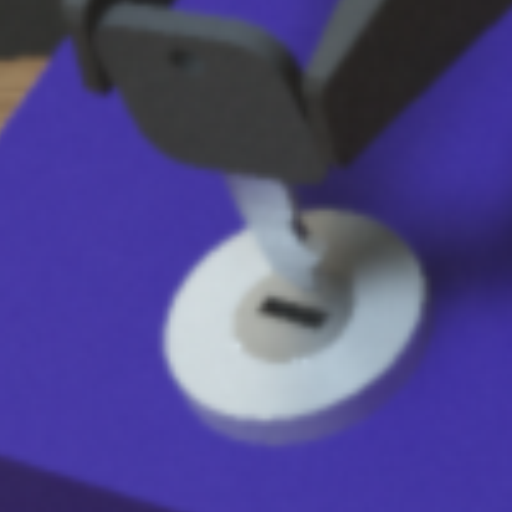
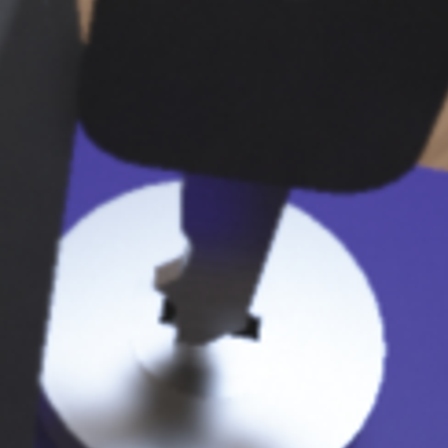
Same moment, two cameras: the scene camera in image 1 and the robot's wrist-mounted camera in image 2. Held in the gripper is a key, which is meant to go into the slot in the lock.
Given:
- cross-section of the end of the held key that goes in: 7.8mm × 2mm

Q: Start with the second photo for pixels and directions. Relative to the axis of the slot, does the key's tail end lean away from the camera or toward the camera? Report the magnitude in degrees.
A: away, 2 degrees

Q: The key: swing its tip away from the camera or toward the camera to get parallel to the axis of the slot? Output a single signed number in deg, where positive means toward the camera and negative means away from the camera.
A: -2

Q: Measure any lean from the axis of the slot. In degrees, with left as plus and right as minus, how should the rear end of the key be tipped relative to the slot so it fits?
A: +2°

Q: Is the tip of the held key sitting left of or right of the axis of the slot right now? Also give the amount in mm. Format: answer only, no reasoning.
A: left, 1 mm

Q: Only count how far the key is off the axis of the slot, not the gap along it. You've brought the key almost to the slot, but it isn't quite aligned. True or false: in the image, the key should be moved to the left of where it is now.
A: False

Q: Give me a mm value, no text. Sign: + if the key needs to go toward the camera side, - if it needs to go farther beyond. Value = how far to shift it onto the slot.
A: -3

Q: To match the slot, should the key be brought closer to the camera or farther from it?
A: Farther

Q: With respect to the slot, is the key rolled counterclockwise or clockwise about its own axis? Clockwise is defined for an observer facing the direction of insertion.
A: counterclockwise

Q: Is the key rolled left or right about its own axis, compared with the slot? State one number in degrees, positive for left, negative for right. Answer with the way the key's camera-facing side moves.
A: -5

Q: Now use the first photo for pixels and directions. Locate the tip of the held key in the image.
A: [314, 284]

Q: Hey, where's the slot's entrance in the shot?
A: [293, 313]

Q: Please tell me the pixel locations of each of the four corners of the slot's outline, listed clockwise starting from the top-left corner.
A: [267, 295], [331, 313], [319, 331], [255, 312]

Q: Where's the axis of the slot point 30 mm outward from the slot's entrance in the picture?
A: [211, 132]

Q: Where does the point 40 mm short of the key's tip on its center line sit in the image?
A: [188, 43]

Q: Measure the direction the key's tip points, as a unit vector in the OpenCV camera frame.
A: [0.30, 0.64, 0.70]

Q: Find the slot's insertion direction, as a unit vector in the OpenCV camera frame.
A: [0.26, 0.65, 0.71]

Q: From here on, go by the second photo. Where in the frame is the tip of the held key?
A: [188, 334]

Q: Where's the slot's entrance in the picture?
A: [210, 320]

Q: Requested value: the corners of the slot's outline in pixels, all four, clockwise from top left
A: [162, 297], [262, 316], [259, 343], [157, 324]

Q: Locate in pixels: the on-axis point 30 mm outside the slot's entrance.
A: [274, 62]

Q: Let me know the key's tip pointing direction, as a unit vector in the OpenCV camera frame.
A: [-0.21, 0.79, 0.58]

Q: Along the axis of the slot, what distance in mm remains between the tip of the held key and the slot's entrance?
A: 2 mm

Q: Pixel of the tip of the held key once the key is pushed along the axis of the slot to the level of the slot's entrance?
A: [185, 348]

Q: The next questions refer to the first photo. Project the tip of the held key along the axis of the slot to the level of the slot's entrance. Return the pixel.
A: [320, 296]
